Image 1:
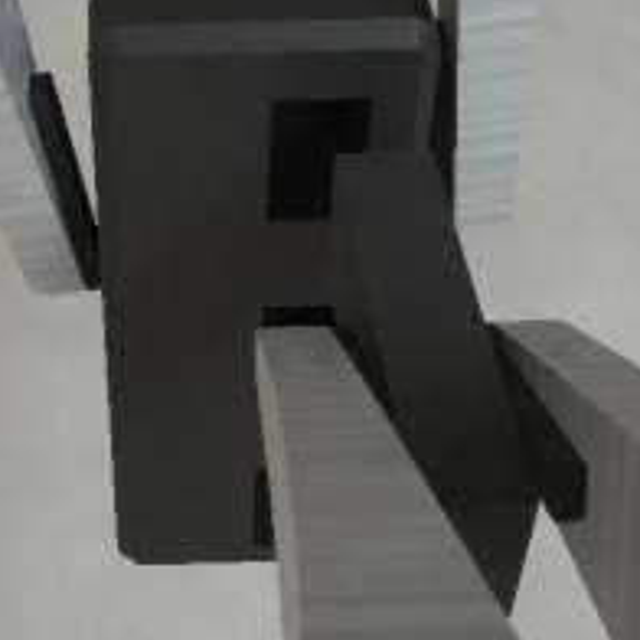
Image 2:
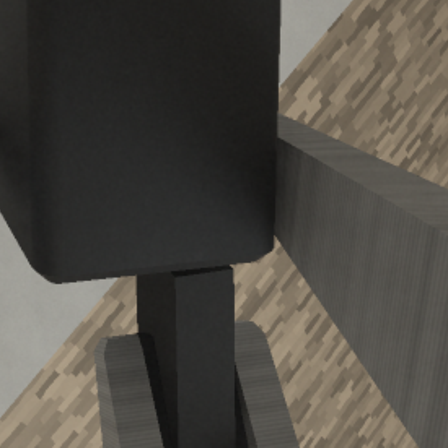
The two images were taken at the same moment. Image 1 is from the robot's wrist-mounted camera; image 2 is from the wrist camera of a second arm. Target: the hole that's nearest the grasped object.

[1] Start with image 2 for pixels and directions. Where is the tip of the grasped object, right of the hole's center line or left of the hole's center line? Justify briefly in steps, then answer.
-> Leading end at (181, 251), hole at (154, 228)
Gap along the axis ≈ 4.8 mm
Pushed straight in, it lands at (181, 219)
Its miss has a component of 27.0 px right
Scale that way ≈ 7.21 px/mm
Offset = 27.0 / 7.21 = 3.7 mm
So: Right

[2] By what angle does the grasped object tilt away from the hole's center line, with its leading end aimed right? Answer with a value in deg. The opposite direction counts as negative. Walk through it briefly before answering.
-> Leading end at (181, 251)
30 mm back along its center line: (184, 433)
If it were straight, that would be at (179, 435)
The difference has a component of 5.2 px right
At about 6.87 px/mm, that's 5.2 / 6.87 = 0.8 mm
Its tail end leans asin(0.8 / 30) = 2° that way, so its leading end points left
So: -2

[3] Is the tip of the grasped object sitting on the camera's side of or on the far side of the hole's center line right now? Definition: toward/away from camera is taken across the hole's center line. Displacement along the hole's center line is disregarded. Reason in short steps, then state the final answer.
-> Image 2: leading end at (181, 251), hole at (154, 228)
Image 1: leading end at (377, 211), hole at (317, 161)
Let g be the gap along the axis, d the offset away from image 2's camera, and s the offset to the right in image 2
s ≈ 3.7 mm
In image 2 it looks 2.9 mm out along the axis: 0.92 g - 0.39 d + 0.01 s = 2.9
In image 1 it looks 5.4 mm out along the axis: 0.64 g + 0.74 d - 0.2 s = 5.4
Solving: g = 4.9 mm, d = 4.1 mm
So: Far side

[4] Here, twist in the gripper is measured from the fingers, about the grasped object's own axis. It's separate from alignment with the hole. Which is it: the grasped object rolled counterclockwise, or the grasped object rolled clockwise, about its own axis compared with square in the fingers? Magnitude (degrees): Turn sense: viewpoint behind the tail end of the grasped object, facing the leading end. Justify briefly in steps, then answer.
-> Across its leading end, its midline runs from (153, 254) to (208, 247)
Square in the fingers, that would run from (153, 254) to (208, 247)
So it's rolled about 0°
So: 0°

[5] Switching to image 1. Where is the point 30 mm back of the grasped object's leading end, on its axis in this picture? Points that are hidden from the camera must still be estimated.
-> (441, 470)

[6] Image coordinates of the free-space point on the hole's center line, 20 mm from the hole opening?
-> (342, 313)

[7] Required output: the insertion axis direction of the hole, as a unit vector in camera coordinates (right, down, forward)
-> [-0.03, -0.66, 0.75]

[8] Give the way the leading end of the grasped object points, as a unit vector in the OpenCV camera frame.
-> [-0.06, -0.66, 0.75]

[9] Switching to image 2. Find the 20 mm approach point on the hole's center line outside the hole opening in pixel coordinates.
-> (154, 357)

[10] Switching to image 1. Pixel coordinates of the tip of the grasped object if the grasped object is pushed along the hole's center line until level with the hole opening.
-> (370, 177)

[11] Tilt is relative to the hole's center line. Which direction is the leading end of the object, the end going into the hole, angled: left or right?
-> left

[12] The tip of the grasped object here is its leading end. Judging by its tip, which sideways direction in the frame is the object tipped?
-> Left
